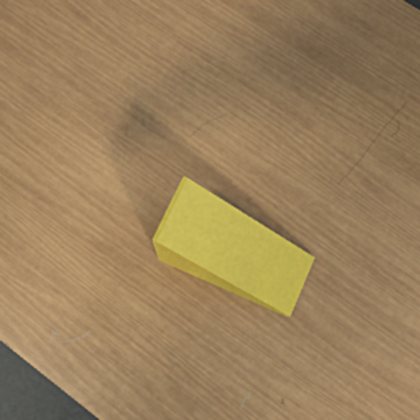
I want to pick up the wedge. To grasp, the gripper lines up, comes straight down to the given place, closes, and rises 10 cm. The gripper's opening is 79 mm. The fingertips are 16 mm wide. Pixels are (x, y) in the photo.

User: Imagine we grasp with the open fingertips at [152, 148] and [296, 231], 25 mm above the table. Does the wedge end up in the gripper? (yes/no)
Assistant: no
